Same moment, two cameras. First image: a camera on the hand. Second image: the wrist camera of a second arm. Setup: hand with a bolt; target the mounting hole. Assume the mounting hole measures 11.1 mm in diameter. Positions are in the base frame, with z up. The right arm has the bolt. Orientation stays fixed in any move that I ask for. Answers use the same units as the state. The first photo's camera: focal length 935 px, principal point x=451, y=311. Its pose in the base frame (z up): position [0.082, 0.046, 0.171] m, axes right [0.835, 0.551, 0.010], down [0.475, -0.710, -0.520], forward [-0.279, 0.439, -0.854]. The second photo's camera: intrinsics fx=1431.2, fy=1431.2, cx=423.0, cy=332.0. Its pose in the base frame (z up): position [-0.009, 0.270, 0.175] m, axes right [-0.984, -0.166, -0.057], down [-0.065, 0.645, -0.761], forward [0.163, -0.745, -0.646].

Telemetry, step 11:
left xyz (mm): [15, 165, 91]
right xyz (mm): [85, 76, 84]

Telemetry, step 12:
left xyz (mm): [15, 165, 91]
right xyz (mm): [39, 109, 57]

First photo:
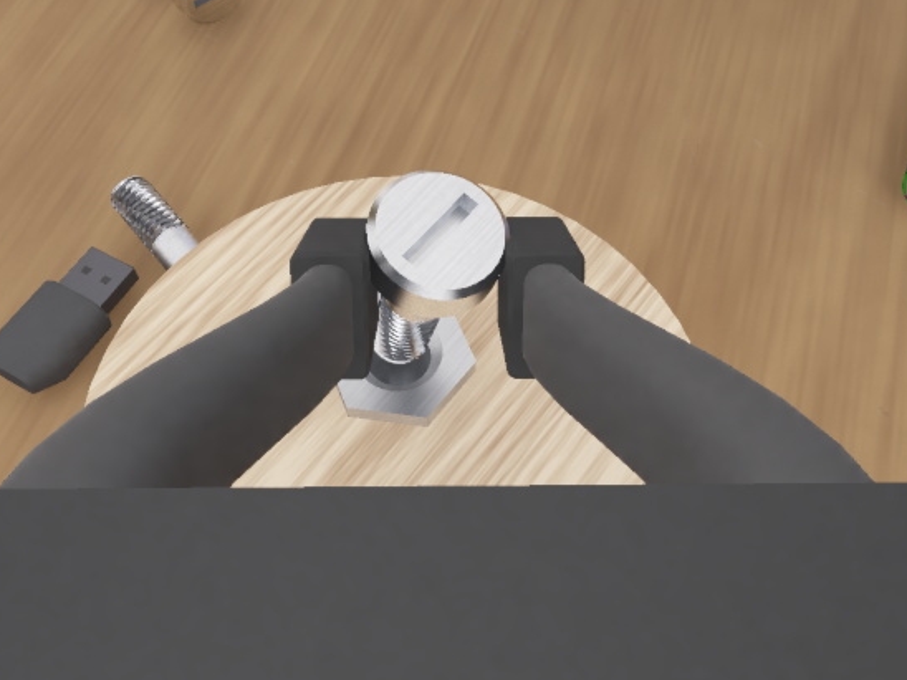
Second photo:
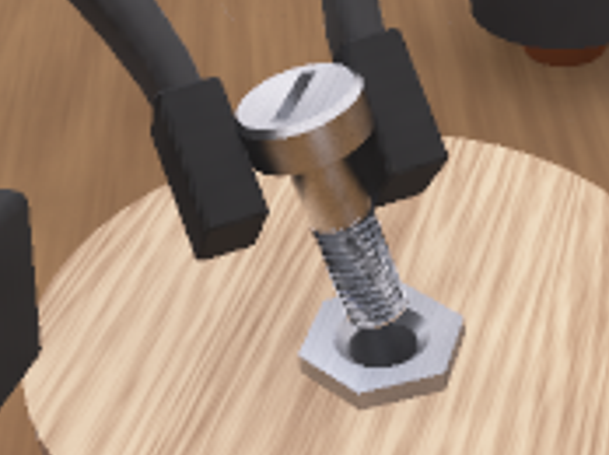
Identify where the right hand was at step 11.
[85, 76, 84]

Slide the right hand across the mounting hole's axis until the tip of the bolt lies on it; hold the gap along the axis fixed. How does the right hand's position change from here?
[0, 0, 0]
